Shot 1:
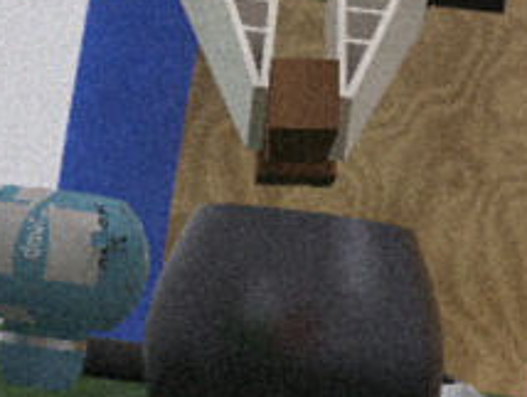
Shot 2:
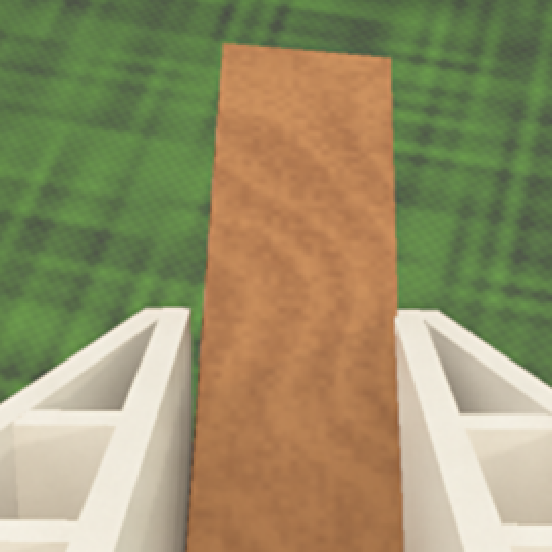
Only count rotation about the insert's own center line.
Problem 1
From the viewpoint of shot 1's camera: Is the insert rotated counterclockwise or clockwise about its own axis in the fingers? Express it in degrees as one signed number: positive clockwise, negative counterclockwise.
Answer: -5.6

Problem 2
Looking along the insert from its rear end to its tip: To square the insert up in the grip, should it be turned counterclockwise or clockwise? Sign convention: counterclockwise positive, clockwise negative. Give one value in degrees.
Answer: 5.6

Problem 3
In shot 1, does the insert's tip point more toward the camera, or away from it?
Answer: toward
